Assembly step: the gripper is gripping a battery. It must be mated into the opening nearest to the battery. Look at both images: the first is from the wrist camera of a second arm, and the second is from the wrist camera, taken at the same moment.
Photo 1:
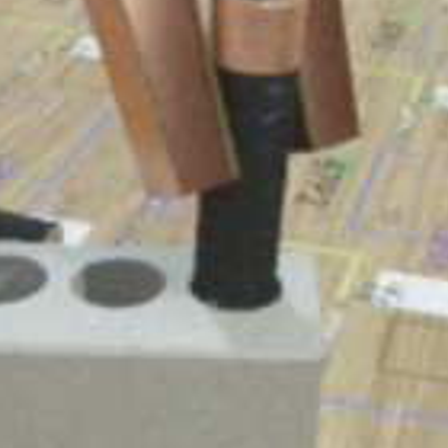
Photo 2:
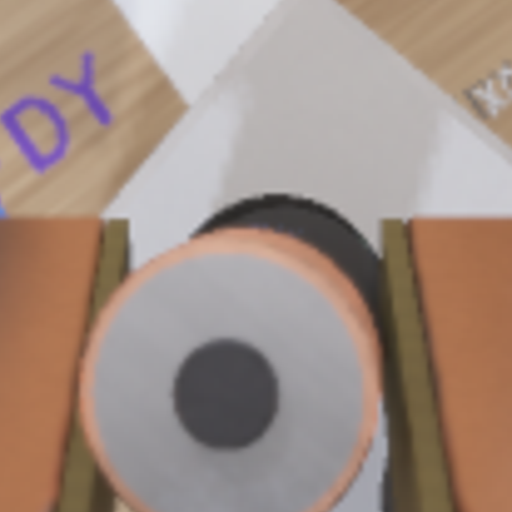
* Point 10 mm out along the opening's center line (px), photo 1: (237, 235)
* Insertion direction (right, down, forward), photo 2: [0.03, 0.19, 0.98]
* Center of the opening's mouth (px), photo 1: (236, 286)
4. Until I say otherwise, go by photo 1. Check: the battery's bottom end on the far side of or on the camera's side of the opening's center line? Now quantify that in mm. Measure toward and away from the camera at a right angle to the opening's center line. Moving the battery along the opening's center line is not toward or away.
Camera's side, 1 mm
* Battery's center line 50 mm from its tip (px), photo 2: (227, 392)
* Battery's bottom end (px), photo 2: (287, 308)
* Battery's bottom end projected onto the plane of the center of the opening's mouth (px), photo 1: (234, 287)
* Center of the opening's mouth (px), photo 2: (278, 309)
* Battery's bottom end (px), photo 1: (234, 284)
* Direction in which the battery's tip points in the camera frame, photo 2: [0.10, 0.18, 0.98]
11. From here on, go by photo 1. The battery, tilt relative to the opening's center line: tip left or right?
Left
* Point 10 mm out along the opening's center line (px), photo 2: (279, 320)
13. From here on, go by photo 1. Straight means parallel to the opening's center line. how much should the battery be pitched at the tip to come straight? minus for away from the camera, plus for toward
-3°
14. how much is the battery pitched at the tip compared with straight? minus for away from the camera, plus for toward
+3°
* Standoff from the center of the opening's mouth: 1 mm
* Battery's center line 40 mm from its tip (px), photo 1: (253, 55)
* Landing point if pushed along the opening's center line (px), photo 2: (286, 307)
